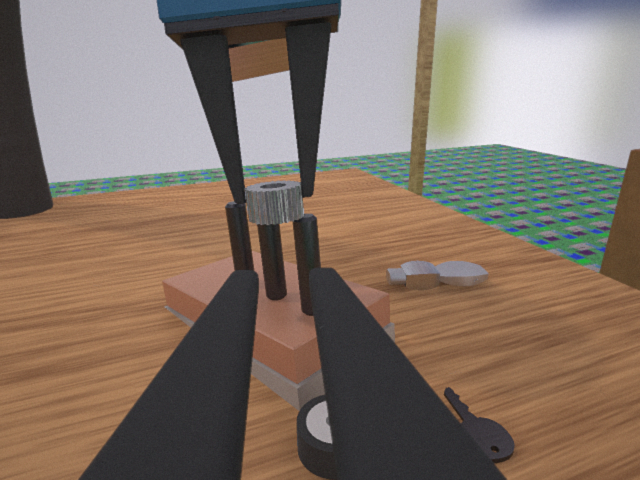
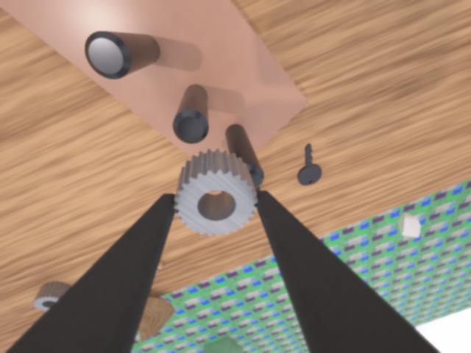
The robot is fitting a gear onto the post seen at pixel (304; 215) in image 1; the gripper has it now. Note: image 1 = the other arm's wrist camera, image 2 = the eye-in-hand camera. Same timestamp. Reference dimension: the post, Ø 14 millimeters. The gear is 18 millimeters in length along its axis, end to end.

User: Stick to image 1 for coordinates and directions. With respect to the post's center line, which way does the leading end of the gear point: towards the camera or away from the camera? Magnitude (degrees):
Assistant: 0 degrees
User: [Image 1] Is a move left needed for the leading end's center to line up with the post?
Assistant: No
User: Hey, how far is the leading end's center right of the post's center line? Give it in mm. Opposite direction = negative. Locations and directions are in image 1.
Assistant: -15.6
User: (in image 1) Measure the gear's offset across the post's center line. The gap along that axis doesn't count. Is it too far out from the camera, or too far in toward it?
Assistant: Too far out from the camera, 1.9 mm.
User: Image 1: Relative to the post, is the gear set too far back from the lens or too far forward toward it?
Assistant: Too far back from the lens, 1.9 mm.
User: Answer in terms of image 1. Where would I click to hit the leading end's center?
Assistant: [276, 217]
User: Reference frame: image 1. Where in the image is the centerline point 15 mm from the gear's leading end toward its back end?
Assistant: [273, 190]
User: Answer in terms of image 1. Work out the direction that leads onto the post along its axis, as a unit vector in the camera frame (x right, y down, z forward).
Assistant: [0.08, 0.95, 0.31]
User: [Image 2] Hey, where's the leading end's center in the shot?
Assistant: [215, 181]
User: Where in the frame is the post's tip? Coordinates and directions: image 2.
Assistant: [250, 180]
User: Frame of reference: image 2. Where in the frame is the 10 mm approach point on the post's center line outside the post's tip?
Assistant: [254, 192]
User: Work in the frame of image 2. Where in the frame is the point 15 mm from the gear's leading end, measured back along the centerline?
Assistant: [216, 201]
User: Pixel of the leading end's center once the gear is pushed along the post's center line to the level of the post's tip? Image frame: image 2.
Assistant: [215, 180]
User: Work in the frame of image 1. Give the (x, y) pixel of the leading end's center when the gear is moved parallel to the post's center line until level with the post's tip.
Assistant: [276, 217]
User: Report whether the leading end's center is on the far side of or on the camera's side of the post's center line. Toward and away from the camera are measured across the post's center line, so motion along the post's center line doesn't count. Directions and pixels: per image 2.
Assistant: Camera's side
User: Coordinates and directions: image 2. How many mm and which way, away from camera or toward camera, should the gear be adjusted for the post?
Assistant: 3.1 mm away from the camera.
